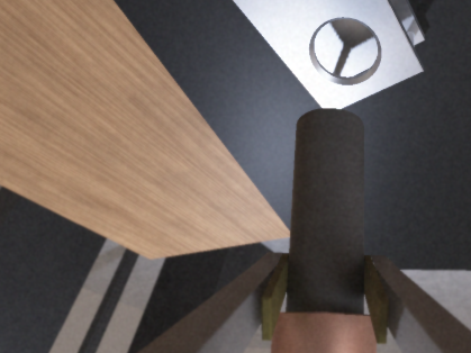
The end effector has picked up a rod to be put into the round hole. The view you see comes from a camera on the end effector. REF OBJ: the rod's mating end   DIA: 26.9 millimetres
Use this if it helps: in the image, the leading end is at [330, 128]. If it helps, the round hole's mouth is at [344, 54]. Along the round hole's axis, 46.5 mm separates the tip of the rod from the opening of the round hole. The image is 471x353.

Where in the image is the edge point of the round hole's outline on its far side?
[339, 81]
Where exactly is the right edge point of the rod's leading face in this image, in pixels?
[363, 130]
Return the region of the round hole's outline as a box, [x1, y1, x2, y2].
[313, 22, 377, 81]
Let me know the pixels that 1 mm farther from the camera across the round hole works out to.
2.0
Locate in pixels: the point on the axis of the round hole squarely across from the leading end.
[330, 128]
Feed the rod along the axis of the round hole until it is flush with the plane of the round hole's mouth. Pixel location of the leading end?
[344, 54]
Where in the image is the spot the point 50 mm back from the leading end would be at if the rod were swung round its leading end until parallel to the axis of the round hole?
[308, 238]
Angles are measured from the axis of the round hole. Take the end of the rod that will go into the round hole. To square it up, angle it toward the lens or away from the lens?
Away from the lens
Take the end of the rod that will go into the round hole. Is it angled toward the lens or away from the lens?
Toward the lens
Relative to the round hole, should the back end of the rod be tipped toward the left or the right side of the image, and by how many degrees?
Toward the left side, 8.4 degrees
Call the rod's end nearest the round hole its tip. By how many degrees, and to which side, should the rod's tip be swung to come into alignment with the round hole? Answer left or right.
8.4 degrees, right
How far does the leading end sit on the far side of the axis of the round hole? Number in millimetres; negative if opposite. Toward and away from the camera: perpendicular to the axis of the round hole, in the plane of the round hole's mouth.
0
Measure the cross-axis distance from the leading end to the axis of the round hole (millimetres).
0 mm
